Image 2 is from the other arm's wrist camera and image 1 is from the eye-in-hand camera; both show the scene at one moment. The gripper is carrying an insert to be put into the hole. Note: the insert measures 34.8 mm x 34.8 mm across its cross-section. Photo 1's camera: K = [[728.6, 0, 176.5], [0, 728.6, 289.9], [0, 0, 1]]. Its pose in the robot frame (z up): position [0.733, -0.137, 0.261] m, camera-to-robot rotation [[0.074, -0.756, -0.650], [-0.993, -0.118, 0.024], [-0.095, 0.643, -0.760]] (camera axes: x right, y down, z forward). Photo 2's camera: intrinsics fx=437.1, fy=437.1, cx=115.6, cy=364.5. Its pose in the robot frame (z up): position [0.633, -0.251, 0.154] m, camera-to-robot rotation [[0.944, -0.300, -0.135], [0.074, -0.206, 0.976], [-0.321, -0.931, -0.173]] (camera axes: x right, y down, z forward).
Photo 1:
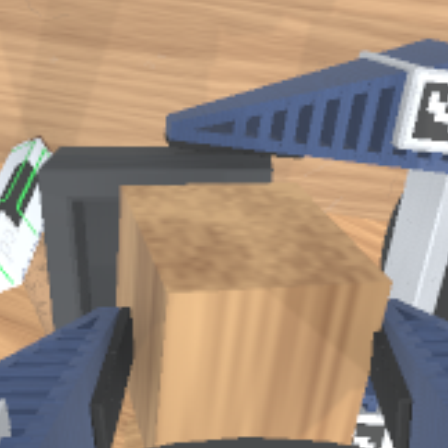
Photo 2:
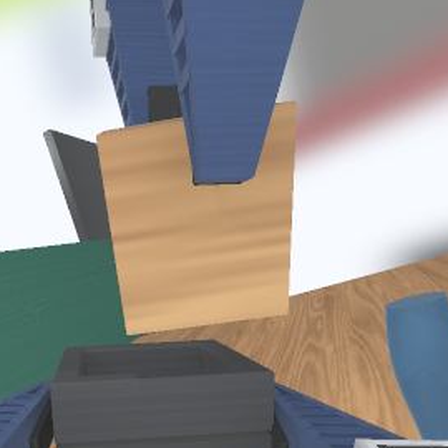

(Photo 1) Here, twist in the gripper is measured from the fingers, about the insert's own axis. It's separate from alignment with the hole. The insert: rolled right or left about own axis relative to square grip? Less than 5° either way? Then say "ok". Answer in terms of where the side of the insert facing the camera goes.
right
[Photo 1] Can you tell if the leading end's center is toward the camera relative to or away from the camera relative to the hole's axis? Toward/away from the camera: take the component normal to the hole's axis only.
toward
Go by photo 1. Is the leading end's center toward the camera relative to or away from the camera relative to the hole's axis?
toward
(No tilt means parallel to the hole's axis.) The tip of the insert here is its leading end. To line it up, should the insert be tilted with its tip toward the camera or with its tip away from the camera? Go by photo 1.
Tilt it 4.0° with its tip away from the camera.
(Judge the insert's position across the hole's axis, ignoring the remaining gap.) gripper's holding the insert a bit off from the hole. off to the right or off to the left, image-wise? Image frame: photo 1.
to the right
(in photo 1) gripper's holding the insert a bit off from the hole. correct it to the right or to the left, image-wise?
to the left
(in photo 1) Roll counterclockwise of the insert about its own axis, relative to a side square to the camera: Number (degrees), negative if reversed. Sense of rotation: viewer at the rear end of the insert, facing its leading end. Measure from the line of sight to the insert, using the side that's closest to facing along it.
-30.3
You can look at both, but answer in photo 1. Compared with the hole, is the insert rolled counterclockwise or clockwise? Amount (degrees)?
clockwise, 5.3°
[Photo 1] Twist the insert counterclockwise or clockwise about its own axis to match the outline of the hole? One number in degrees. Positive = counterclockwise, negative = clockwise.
5.3
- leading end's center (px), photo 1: [202, 264]
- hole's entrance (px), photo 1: [157, 279]
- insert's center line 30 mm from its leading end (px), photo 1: [249, 349]
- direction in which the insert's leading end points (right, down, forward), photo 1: [-0.23, -0.50, 0.83]
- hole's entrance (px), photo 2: [149, 356]
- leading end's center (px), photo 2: [194, 296]
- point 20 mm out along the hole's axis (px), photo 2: [147, 285]
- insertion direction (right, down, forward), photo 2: [0.05, 0.98, 0.20]
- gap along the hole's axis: 16.9 mm
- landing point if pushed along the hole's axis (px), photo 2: [195, 362]
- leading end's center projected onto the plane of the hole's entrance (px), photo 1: [205, 236]
